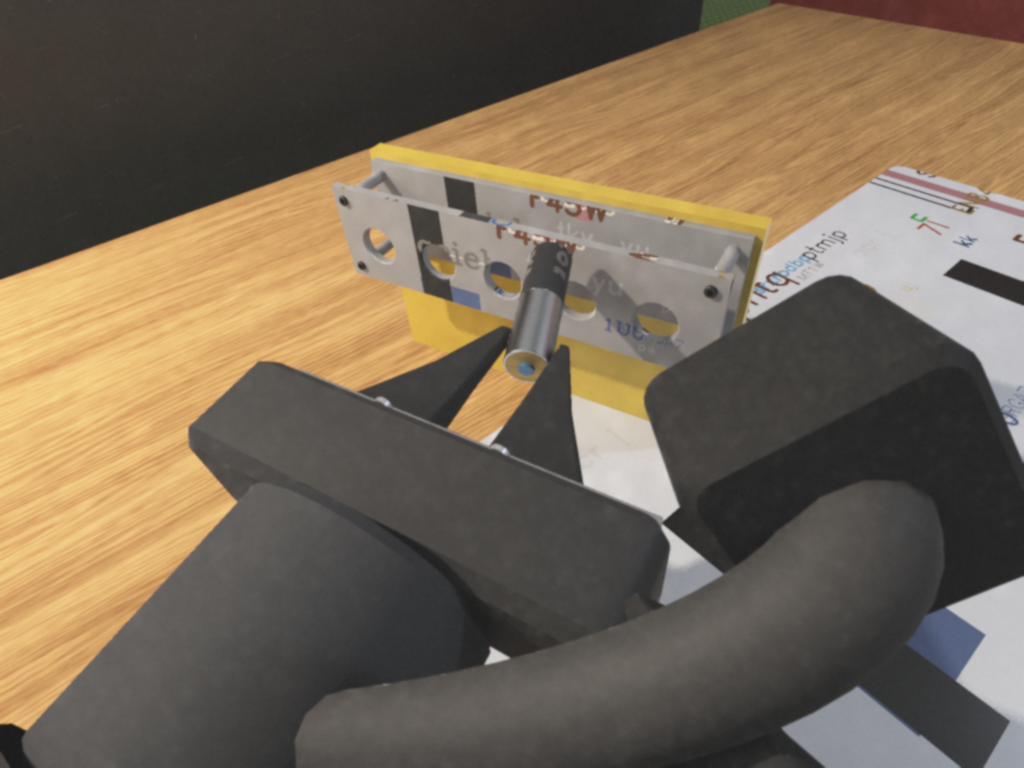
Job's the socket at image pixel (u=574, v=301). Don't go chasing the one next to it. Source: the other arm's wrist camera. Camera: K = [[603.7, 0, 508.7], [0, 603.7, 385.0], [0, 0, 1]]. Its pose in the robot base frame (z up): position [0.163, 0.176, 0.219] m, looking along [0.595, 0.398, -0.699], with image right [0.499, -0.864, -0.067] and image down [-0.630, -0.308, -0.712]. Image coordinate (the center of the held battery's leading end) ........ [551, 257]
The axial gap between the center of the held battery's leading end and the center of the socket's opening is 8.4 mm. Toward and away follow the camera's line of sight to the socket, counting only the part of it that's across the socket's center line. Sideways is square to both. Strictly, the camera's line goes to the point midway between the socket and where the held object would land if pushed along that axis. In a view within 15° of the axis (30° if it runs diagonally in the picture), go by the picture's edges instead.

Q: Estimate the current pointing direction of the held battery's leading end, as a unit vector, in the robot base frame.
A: [0.94, 0.32, 0.10]

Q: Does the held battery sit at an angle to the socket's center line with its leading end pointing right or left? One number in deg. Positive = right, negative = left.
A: -19

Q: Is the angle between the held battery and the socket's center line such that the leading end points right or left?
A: left

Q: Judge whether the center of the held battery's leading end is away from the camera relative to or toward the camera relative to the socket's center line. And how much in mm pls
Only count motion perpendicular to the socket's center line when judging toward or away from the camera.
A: toward, 16.3 mm

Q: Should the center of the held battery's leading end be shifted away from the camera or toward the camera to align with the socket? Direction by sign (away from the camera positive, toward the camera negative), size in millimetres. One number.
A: 16.3

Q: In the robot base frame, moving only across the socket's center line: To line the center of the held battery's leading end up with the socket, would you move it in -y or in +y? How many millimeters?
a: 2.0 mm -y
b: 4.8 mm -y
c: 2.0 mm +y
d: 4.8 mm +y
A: b

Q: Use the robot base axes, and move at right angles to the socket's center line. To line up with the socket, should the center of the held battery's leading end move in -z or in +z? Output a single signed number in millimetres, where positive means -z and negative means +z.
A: 22.4

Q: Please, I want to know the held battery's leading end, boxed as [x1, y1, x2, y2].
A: [531, 240, 572, 274]

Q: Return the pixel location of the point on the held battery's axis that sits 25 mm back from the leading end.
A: [540, 308]

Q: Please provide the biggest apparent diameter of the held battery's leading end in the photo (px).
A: 42 px

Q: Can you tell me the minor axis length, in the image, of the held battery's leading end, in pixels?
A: 33 px

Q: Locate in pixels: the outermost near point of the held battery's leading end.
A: [562, 243]

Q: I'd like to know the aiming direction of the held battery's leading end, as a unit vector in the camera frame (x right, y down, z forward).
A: [0.19, -0.76, 0.62]

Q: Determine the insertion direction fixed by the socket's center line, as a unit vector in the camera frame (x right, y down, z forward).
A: [0.50, -0.63, 0.59]

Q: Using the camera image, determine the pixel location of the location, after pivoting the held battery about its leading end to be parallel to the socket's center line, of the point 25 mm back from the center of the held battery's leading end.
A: [515, 297]

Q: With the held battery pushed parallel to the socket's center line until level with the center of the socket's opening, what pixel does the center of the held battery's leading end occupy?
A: [562, 245]

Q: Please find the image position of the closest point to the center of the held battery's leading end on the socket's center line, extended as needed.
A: [564, 313]
